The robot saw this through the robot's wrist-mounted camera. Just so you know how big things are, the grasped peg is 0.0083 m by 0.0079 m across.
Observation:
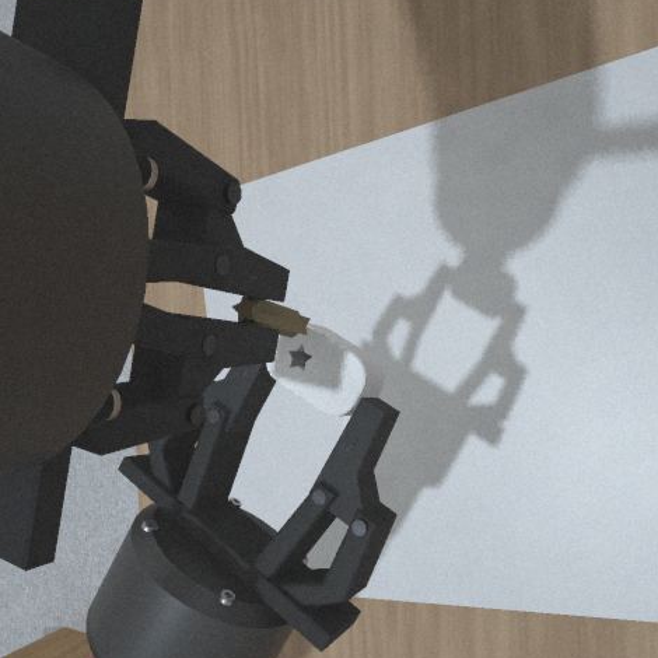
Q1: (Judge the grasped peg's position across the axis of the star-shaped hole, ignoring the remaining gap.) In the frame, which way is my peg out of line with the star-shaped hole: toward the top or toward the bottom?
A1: top
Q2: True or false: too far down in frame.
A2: False
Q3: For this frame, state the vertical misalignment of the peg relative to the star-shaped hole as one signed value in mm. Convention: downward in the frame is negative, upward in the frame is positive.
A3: +9.8 mm
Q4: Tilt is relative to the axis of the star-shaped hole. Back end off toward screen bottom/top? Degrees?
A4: Toward screen top, 2°
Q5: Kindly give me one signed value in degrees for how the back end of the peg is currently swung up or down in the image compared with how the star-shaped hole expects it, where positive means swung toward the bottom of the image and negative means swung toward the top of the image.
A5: -2°
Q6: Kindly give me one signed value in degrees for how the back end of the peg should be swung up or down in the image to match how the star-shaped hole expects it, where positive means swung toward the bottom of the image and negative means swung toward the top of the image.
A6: +2°
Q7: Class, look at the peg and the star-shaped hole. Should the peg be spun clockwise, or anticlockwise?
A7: clockwise
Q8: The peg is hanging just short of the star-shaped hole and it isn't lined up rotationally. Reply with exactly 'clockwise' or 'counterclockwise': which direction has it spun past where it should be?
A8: counterclockwise
